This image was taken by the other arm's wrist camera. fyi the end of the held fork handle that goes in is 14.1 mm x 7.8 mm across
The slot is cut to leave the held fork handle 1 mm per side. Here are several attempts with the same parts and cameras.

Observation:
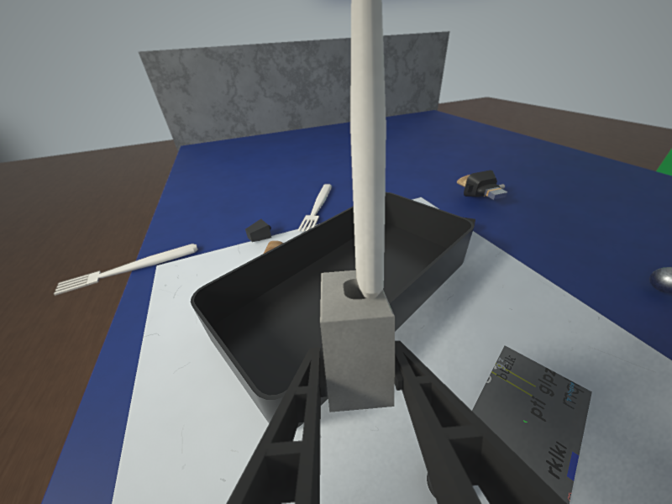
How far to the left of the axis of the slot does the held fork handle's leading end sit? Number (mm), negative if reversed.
-4.2
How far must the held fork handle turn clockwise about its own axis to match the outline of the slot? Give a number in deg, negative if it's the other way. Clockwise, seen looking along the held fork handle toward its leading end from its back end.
2
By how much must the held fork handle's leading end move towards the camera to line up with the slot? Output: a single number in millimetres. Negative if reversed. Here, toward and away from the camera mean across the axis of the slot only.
-3.6
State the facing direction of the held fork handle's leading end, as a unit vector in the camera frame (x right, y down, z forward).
[0.06, 0.89, 0.44]
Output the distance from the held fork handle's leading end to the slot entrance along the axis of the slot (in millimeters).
0.6

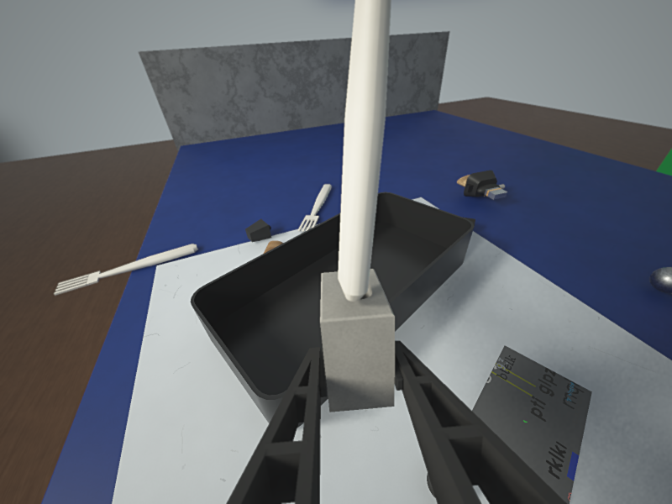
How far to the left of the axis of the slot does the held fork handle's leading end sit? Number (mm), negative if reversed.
1.9
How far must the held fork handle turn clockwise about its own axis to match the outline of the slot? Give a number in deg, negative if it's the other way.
9
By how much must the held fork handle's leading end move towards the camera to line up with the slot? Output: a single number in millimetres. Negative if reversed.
-9.0
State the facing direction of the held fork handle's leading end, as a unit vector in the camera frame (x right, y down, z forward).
[-0.03, 0.90, 0.43]
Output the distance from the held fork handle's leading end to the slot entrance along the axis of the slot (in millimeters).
2.8
